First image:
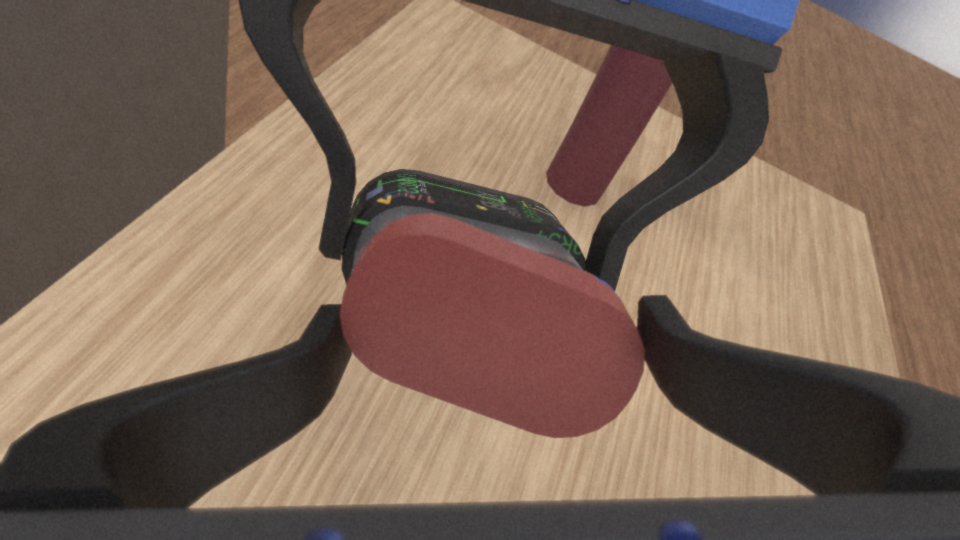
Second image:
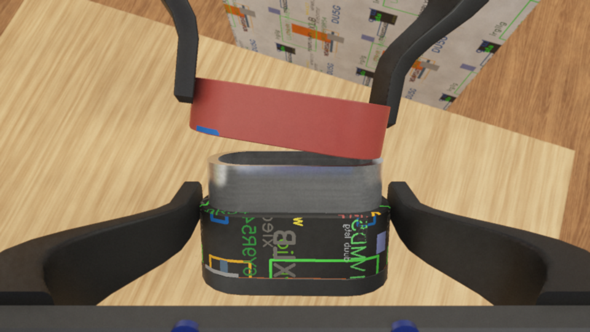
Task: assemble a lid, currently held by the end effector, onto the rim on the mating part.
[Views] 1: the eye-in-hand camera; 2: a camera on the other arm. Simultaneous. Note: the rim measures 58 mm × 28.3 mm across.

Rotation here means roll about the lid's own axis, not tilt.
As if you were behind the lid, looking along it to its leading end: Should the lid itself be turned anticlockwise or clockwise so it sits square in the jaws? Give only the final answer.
Anticlockwise
